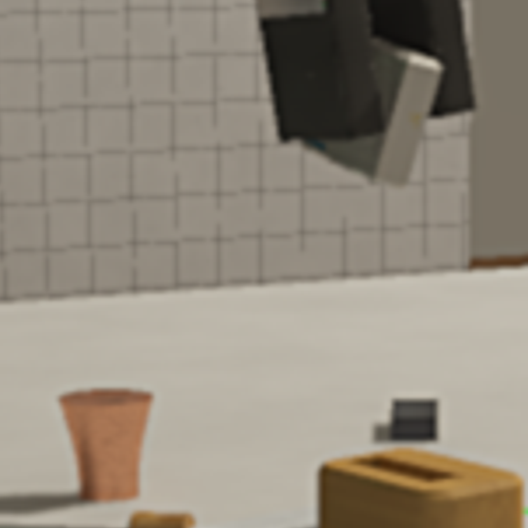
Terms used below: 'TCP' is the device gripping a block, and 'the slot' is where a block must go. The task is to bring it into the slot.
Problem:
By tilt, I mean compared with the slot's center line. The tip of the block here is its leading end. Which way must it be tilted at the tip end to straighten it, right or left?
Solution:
right
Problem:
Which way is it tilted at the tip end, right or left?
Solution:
left
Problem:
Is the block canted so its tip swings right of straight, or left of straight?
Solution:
Left
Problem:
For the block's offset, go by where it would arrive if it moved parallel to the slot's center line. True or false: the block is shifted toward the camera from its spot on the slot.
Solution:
False
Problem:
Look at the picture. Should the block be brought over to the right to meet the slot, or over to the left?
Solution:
right
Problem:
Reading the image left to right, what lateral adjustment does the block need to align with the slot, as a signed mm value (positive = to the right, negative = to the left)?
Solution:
+10.1 mm
